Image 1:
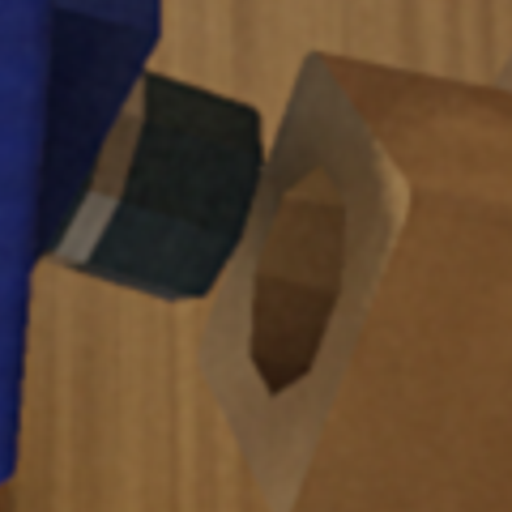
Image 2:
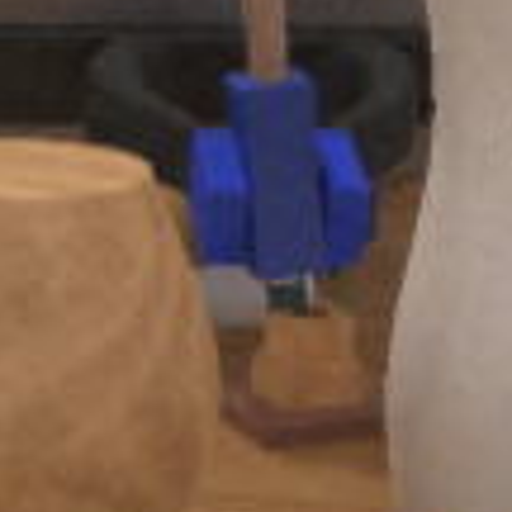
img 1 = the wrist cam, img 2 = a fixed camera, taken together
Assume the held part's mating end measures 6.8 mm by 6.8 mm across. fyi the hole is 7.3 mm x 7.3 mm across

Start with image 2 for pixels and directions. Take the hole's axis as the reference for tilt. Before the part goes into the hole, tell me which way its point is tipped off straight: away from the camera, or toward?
Toward
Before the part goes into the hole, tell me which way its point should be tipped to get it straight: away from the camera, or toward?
Away
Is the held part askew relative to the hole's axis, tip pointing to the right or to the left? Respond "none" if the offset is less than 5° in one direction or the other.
Right
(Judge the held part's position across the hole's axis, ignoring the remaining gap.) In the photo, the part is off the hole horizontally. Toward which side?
The left side
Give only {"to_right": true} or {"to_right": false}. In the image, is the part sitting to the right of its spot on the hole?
{"to_right": false}
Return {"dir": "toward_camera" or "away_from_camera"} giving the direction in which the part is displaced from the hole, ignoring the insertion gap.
{"dir": "toward_camera"}
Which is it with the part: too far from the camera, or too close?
Too close to the camera, 1.7 mm.
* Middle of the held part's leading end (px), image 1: [221, 208]
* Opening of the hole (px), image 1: [296, 282]
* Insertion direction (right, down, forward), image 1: [0.96, 0.15, 0.23]
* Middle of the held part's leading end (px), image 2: [287, 304]
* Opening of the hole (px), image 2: [310, 312]
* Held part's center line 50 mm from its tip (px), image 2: [264, 23]
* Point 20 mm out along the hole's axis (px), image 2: [315, 200]
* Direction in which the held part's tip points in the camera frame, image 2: [0.08, 1.00, -0.03]
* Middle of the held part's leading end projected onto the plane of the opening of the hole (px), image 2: [287, 314]
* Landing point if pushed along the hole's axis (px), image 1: [266, 217]
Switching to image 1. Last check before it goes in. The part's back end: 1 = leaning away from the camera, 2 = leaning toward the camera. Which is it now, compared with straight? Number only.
1
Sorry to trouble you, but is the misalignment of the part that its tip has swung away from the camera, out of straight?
No
